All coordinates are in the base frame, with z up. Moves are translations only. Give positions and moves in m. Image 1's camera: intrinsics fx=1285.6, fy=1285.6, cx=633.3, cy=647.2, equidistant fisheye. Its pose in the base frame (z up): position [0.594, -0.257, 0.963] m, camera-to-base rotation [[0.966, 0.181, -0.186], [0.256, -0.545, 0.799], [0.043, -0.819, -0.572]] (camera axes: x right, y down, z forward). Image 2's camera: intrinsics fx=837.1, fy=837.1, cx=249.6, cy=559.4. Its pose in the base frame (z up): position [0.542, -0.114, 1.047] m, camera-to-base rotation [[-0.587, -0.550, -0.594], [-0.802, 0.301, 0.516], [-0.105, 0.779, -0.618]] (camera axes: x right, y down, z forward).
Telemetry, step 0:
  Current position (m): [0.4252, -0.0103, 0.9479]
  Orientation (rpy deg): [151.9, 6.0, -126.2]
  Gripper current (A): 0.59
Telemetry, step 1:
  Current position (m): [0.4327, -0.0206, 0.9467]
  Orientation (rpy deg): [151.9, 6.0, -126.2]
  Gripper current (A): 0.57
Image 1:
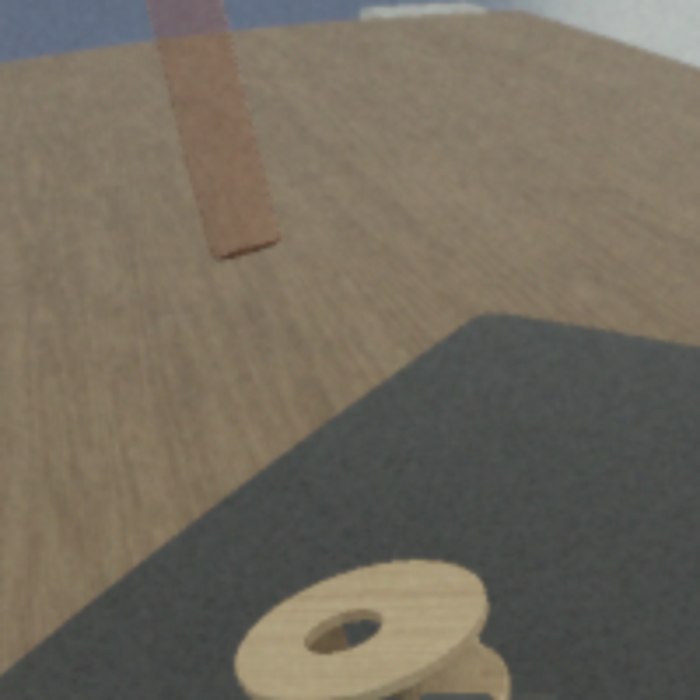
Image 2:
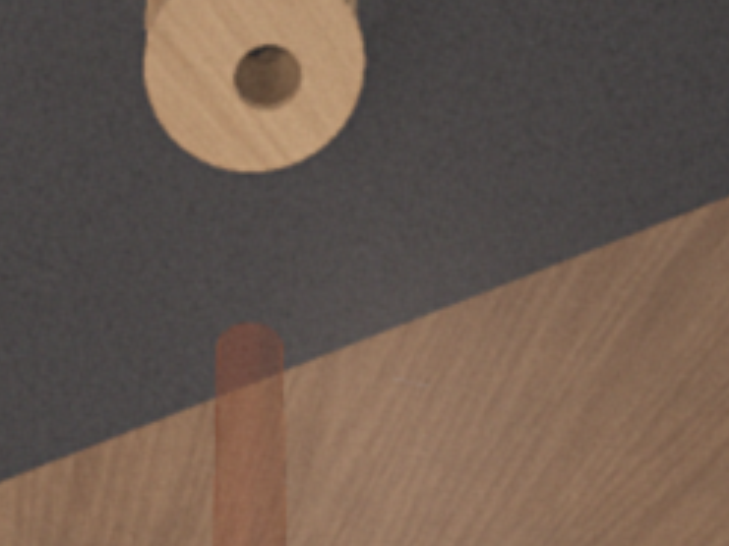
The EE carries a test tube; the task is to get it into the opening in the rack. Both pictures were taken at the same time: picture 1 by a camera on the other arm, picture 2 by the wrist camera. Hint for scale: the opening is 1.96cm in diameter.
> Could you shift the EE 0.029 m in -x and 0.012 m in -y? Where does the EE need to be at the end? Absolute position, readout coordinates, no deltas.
[0.4037, -0.0326, 0.9467]
